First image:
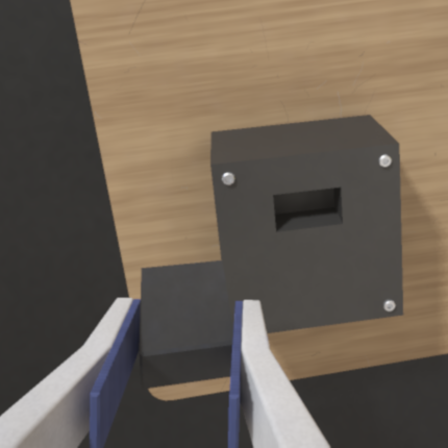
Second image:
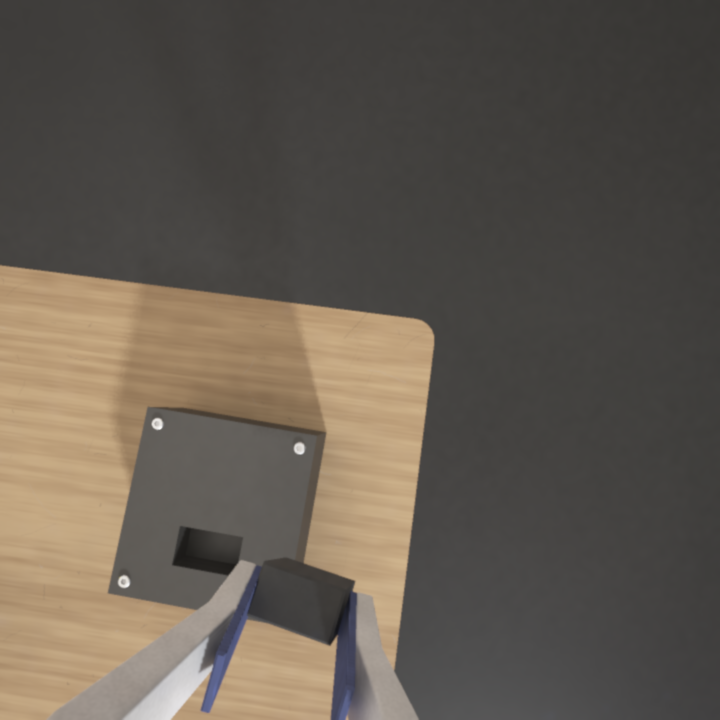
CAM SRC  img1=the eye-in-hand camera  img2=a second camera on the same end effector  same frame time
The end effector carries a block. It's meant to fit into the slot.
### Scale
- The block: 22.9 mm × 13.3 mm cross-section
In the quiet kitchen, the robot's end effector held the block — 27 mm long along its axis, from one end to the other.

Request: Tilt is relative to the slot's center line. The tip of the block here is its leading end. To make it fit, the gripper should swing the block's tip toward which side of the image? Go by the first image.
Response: Right

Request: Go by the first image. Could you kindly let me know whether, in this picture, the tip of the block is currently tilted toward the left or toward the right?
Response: The tip is tilted toward the left.

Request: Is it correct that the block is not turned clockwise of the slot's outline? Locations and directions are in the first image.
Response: No

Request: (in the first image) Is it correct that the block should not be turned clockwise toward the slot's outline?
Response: Yes

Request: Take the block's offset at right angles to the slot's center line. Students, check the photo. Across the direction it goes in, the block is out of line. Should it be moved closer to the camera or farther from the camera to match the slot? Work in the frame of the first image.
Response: Closer

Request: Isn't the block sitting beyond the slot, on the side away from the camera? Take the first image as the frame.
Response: Yes

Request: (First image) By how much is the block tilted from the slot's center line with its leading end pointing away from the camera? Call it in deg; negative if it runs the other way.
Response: -14

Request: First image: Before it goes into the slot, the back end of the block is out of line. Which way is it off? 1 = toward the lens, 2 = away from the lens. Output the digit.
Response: 2
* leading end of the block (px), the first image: (182,279)
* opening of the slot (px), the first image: (308,209)
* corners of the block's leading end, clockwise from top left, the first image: (143,267), (219,260), (218,290), (145,298)
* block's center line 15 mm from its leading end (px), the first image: (185,323)
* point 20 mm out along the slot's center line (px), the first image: (320,240)
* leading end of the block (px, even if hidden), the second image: (313,591)
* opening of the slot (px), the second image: (207,551)
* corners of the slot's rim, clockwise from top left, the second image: (179,525), (243,537), (235,577), (171,565)
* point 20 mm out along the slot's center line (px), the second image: (185,568)
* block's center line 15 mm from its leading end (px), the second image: (304,596)
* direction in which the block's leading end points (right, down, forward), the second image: [0.07, 0.34, 0.94]
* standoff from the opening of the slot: 26.7 mm
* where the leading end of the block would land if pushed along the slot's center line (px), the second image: (323,564)
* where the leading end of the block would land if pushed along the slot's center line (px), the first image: (187,231)

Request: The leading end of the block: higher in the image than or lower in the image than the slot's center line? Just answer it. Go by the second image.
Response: lower

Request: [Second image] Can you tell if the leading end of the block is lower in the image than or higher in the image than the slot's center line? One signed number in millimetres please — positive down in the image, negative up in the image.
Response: 4.3
